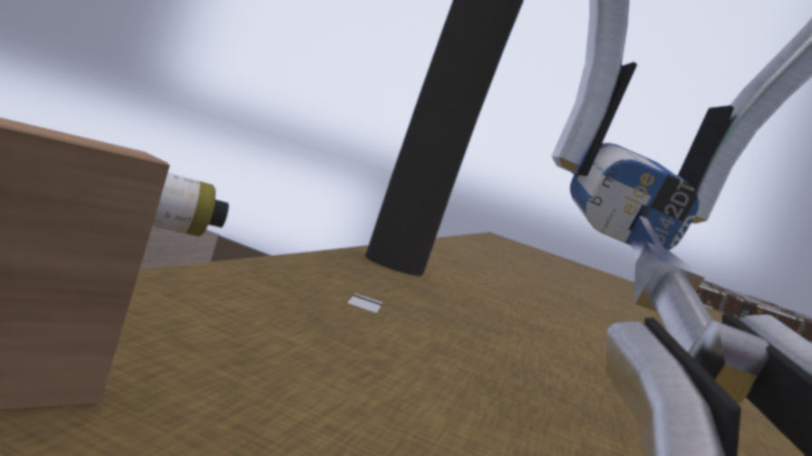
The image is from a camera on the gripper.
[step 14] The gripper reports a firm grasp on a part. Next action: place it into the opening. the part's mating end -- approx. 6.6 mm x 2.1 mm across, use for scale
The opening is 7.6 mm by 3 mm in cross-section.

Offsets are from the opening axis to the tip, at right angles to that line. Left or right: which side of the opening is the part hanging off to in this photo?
left
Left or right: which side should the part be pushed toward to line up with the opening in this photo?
right
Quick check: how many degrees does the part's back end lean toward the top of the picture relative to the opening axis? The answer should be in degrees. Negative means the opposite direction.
-5
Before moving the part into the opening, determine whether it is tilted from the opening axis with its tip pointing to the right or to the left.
Right
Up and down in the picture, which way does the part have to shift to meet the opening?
Up
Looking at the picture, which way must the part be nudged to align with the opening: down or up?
Up
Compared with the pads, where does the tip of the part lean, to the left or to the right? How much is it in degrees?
8° right
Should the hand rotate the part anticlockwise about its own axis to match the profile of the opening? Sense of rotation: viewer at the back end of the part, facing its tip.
No
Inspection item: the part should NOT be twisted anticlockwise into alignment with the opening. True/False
True
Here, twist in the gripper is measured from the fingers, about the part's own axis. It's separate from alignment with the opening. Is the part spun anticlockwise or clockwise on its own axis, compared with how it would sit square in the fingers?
Clockwise
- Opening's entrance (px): (640, 219)
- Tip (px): (636, 228)
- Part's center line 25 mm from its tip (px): (659, 271)
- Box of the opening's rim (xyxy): [627, 203, 652, 234]
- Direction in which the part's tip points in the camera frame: [0.12, -0.38, 0.92]
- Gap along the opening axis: 1 mm
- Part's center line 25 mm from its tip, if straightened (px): (669, 263)
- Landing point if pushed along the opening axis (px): (635, 226)
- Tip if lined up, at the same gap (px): (641, 220)
